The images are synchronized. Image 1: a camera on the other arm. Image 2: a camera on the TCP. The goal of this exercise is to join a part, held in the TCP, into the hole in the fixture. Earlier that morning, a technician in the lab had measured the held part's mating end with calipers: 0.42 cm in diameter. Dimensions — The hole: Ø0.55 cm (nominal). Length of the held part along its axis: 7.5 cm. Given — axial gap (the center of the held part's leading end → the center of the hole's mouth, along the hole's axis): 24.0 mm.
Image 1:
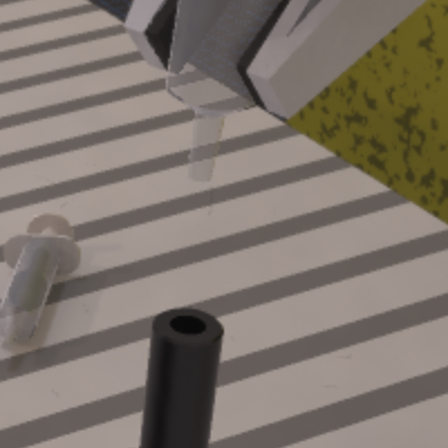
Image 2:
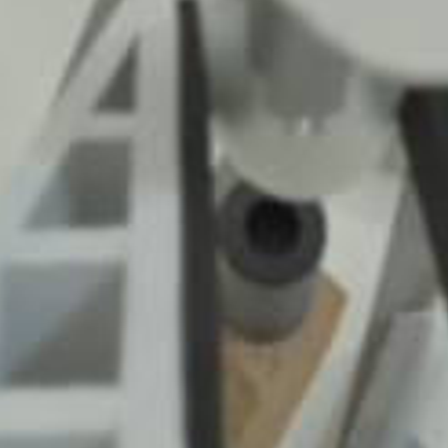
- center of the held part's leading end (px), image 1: [199, 176]
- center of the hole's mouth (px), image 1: [188, 325]
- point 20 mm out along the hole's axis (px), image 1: [201, 205]
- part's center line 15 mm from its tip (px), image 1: [216, 77]
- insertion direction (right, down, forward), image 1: [-0.02, 0.86, 0.50]
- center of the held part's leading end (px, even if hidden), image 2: [298, 150]
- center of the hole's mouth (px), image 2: [272, 226]
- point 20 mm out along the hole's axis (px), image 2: [281, 163]
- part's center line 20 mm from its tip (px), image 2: [304, 76]
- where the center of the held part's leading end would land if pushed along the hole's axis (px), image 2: [284, 227]
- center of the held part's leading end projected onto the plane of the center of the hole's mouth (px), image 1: [182, 321]
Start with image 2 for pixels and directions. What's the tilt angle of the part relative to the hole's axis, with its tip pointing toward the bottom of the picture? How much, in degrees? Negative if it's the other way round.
-3
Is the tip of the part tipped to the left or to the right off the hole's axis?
right
